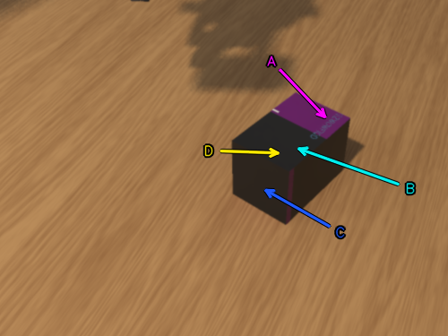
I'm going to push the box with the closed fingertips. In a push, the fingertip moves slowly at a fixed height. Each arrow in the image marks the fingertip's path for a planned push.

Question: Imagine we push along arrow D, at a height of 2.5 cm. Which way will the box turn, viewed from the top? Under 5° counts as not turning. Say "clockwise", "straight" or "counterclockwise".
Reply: counterclockwise
